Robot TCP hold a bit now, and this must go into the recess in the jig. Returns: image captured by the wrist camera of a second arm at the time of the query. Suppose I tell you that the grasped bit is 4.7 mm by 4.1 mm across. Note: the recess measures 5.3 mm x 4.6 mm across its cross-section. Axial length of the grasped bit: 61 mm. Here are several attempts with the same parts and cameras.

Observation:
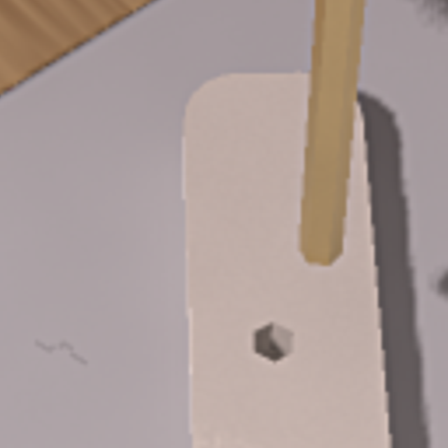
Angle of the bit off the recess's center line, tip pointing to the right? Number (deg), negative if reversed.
2
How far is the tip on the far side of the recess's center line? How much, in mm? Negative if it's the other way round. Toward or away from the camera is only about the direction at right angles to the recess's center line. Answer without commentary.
1.3
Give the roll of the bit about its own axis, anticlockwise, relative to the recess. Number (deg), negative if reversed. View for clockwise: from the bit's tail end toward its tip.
18
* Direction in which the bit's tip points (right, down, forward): [-0.04, 0.64, 0.76]

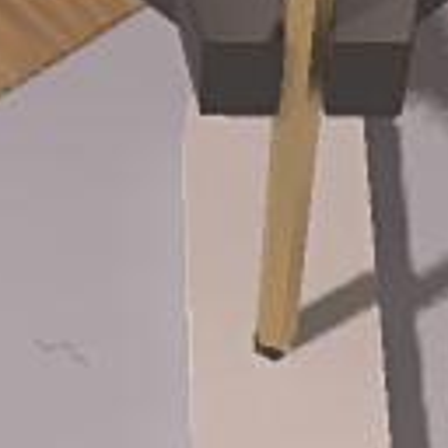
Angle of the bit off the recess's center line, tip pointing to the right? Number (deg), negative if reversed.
0
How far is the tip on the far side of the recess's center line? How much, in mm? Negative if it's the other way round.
0.0
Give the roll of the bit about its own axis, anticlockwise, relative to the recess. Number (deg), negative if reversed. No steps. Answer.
10
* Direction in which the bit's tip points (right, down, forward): [-0.05, 0.50, 0.87]

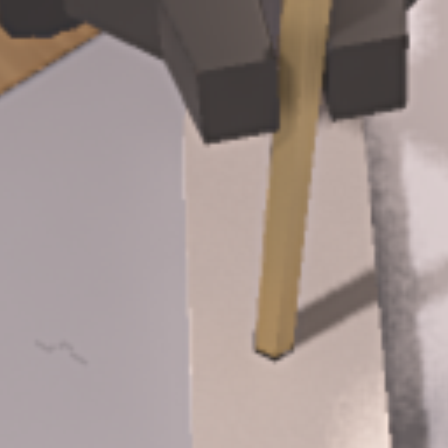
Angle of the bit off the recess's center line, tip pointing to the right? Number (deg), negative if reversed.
0
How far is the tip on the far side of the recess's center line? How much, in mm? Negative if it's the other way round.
0.1
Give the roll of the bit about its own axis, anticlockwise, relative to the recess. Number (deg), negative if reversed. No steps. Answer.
0
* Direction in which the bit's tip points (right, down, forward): [-0.05, 0.50, 0.87]

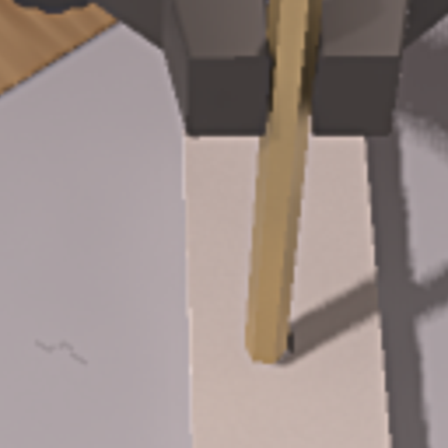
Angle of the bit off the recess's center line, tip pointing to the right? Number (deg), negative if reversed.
0
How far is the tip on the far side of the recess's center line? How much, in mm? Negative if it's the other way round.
-2.1
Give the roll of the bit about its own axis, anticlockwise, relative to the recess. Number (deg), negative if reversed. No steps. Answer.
20
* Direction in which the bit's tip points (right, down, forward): [-0.05, 0.50, 0.87]

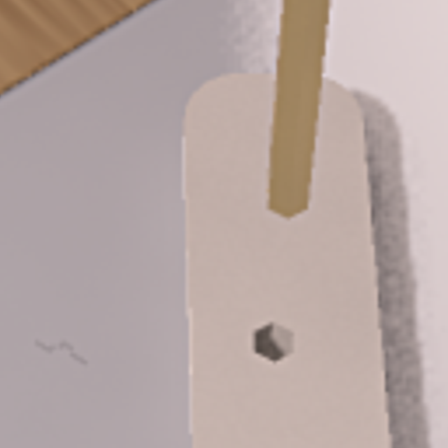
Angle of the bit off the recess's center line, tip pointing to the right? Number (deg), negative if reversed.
0
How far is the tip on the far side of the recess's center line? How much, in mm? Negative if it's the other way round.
0.0
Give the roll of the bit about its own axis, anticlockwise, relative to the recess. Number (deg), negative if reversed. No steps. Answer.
0
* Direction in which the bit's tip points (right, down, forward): [-0.05, 0.50, 0.87]
